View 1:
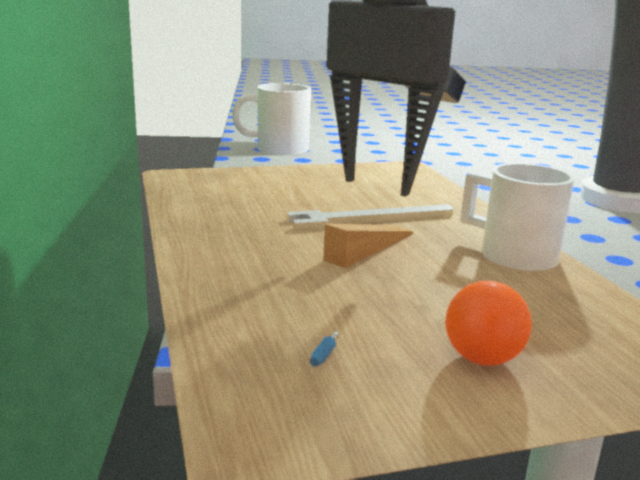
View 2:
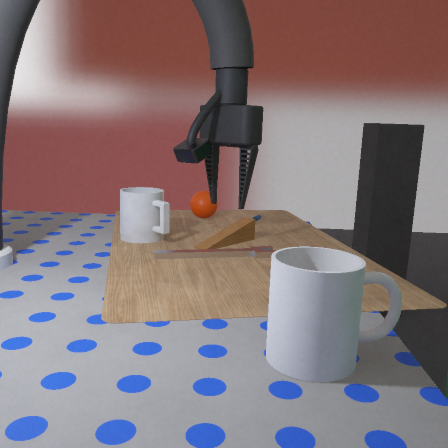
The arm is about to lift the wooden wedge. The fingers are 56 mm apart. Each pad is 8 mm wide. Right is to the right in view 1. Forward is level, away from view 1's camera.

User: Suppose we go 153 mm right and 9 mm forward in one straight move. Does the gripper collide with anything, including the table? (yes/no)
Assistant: yes
